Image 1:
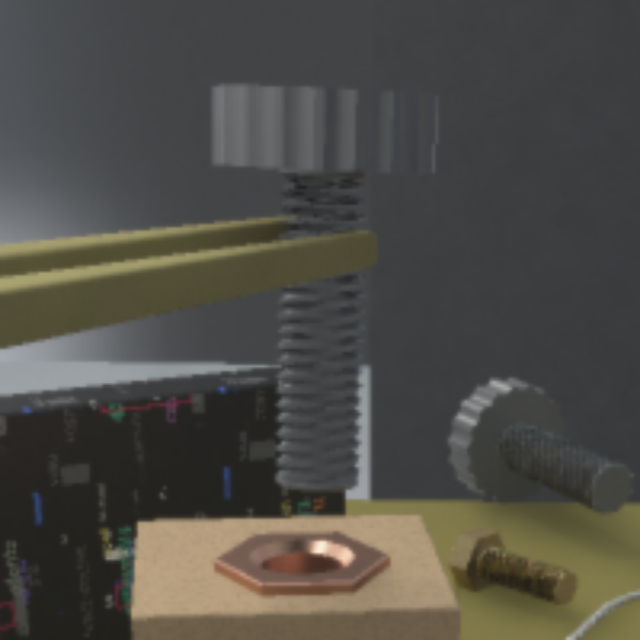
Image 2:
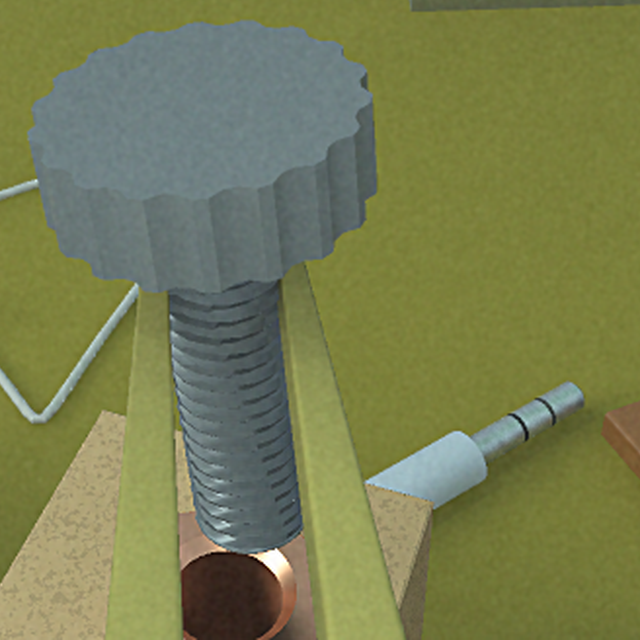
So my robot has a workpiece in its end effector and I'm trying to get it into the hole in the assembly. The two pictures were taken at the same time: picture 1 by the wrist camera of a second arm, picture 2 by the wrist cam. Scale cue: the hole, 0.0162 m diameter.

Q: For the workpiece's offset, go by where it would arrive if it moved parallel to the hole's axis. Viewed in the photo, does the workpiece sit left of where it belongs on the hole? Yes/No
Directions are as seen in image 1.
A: No

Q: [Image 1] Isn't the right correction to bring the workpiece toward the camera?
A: No

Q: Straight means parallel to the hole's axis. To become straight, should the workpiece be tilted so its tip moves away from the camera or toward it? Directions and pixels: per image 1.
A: It should be tilted so its tip moves away from the camera.

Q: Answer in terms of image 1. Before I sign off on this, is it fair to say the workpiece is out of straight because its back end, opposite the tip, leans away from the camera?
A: Yes

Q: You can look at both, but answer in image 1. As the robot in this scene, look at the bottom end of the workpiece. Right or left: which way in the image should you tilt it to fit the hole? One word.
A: right

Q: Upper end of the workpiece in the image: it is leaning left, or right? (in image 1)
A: right
